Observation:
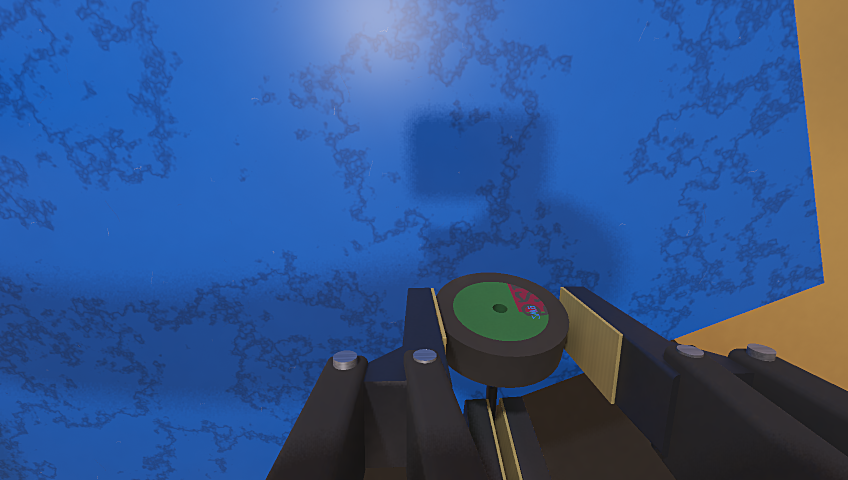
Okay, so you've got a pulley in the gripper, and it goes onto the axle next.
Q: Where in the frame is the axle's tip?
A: (492,383)
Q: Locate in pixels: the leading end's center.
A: (495,339)
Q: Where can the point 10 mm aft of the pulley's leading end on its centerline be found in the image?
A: (499,314)
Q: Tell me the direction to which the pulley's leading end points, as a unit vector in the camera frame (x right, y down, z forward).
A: [-0.03, 0.88, 0.47]
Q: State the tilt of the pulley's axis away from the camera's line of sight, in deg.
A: 49
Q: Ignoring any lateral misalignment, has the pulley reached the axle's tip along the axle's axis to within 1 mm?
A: no
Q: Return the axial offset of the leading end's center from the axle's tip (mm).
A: 20
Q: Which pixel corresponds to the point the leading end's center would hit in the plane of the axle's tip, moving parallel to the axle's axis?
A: (492,388)
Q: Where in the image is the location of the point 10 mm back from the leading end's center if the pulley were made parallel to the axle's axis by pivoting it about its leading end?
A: (497,312)
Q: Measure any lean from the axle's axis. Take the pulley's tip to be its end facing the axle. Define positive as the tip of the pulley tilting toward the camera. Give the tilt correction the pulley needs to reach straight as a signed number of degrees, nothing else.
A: 6
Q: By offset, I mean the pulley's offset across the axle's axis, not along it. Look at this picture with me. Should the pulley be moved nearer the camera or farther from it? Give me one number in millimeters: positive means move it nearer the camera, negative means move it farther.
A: -2 mm
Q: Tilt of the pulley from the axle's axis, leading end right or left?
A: left
